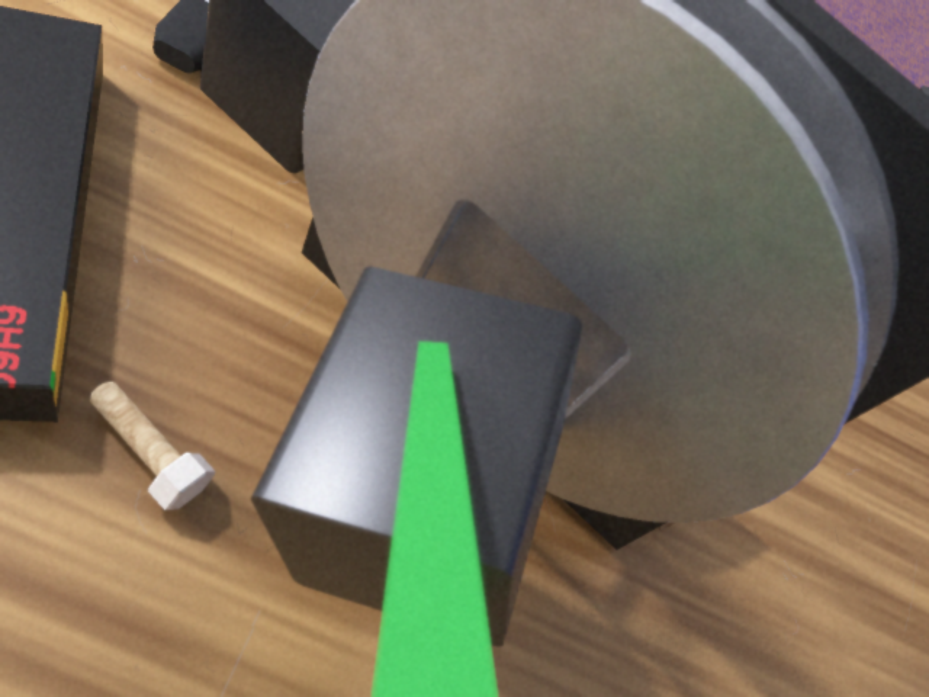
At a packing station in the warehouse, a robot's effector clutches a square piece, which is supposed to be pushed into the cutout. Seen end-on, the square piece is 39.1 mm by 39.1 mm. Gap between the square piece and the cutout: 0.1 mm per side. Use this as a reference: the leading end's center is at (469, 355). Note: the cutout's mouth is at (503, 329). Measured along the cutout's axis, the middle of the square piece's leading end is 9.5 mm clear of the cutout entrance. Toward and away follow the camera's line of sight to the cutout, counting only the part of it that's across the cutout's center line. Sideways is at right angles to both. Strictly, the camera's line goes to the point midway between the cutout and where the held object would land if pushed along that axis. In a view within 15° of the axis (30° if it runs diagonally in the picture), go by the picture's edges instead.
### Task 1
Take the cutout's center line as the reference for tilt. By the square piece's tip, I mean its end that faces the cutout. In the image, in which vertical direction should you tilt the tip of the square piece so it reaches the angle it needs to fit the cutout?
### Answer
Down
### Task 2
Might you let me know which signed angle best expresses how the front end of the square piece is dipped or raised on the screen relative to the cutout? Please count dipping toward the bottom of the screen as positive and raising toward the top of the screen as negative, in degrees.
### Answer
-22°
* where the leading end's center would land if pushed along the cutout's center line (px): (498, 327)
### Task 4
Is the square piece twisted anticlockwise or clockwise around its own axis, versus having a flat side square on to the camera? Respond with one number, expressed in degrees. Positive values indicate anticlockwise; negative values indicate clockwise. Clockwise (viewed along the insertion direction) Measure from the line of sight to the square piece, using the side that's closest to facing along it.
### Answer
11
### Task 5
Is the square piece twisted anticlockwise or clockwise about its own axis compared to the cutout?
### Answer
anticlockwise
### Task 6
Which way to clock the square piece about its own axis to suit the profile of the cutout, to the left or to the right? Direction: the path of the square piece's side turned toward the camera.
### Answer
right
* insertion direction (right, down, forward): [0.59, -0.56, 0.58]
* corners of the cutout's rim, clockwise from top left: (463, 198), (630, 350), (536, 438), (401, 312)
